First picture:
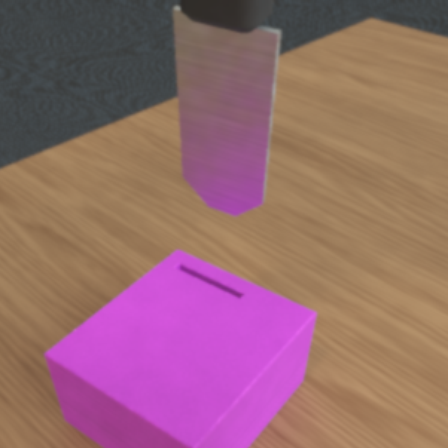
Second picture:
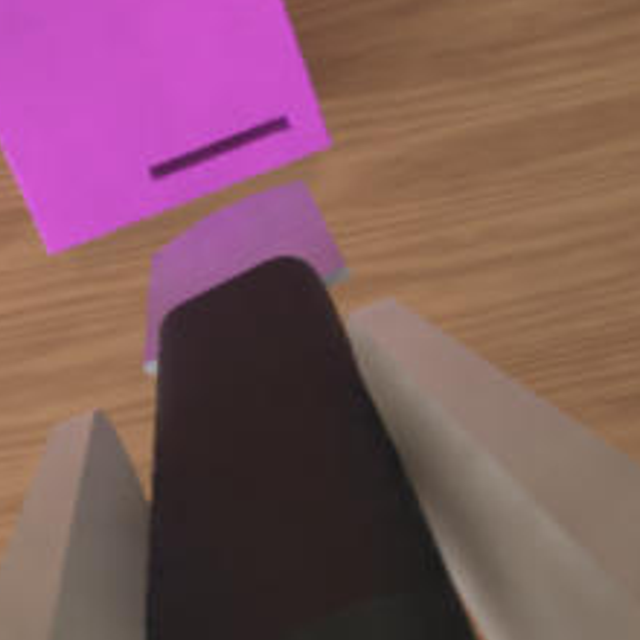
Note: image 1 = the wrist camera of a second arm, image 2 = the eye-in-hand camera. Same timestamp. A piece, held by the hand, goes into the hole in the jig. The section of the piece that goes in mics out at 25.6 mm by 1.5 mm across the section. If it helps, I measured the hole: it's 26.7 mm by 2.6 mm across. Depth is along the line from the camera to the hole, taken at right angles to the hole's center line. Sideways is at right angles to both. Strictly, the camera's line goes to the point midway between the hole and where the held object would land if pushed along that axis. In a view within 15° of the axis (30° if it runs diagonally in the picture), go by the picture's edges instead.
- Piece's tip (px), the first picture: (222, 210)
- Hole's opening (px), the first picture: (208, 279)
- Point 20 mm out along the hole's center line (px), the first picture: (209, 229)
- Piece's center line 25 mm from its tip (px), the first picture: (223, 135)
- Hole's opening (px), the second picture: (221, 147)
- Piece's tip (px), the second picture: (226, 209)
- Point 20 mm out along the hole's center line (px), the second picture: (239, 180)
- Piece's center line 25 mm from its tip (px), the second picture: (234, 253)
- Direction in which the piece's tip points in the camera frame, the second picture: [0.05, -0.20, 0.98]
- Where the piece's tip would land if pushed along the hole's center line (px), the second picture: (202, 161)
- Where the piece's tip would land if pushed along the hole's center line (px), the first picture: (220, 282)
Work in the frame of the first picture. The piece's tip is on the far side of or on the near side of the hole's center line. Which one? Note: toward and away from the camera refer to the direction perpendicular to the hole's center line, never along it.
Near side
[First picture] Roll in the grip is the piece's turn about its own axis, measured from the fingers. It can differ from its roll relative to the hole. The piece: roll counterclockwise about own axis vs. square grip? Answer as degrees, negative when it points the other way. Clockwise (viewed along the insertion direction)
7
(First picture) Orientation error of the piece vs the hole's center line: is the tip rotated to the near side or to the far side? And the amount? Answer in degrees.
8 deg to the far side
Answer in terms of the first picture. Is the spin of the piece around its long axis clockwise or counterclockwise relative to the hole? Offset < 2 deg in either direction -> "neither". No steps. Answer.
Counterclockwise
